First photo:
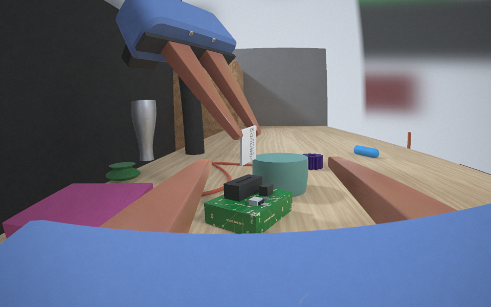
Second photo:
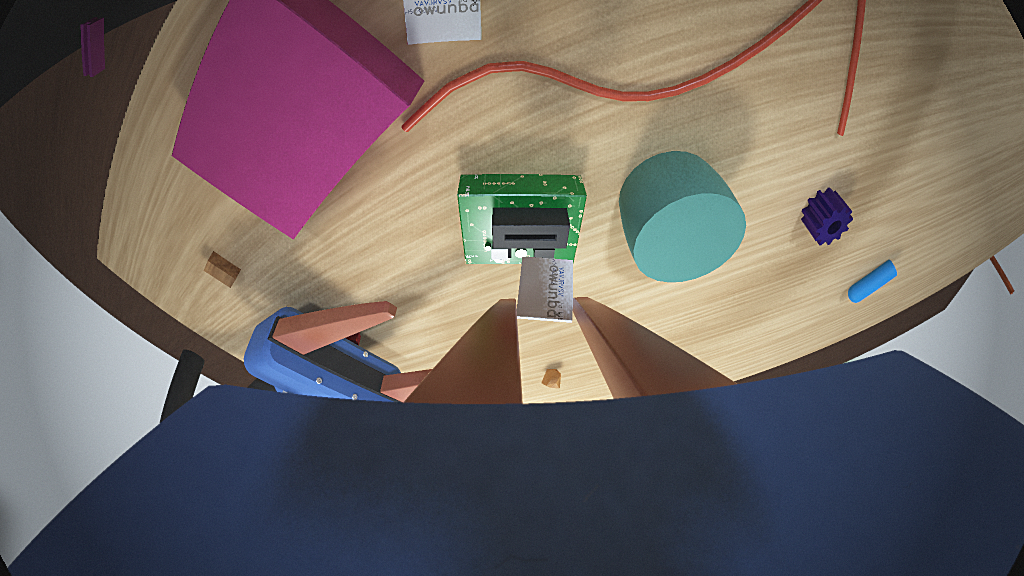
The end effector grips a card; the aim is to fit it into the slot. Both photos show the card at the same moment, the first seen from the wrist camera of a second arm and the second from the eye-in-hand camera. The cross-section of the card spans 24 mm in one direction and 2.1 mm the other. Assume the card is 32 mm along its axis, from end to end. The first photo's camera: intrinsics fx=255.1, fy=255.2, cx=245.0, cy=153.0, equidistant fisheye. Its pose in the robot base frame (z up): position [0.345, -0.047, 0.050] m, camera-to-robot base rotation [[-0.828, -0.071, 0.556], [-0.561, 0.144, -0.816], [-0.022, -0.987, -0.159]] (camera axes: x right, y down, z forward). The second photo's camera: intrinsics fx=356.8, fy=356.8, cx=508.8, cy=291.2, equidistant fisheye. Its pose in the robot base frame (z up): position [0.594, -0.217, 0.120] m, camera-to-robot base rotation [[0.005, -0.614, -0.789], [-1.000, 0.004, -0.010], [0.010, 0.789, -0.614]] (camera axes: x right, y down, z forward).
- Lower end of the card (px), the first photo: [248, 162]
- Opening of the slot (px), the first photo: [243, 179]
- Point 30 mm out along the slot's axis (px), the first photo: [243, 146]
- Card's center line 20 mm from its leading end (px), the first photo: [248, 140]
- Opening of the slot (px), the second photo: [530, 237]
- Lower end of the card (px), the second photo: [547, 259]
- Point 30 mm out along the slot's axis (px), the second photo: [533, 284]
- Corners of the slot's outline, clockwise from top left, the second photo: [505, 235], [555, 235], [555, 239], [505, 239]
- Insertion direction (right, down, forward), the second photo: [-0.01, -0.79, 0.61]
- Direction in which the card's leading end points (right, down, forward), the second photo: [0.10, -0.85, 0.52]
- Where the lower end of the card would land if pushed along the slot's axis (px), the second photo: [545, 237]
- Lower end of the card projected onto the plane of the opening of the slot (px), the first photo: [248, 177]
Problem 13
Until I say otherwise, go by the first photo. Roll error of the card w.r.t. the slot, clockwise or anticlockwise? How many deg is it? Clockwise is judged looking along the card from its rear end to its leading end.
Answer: 1° anticlockwise
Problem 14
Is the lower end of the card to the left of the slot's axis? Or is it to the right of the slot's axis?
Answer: Right
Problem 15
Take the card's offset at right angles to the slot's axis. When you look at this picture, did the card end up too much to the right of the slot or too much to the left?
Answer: right
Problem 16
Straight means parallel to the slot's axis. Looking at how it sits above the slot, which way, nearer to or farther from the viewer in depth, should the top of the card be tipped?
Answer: Away from the viewer
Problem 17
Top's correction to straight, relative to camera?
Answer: 9° away from the camera.
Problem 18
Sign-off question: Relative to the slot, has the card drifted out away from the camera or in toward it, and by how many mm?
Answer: Out away from the camera, 6 mm
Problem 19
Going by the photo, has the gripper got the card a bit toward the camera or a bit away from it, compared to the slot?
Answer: A bit away from the camera, 6 mm.
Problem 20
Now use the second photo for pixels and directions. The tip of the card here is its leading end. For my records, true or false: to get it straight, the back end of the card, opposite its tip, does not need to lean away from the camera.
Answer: True
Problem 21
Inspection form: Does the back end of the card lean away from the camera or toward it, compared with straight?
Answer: The back end leans 6° away from the camera.
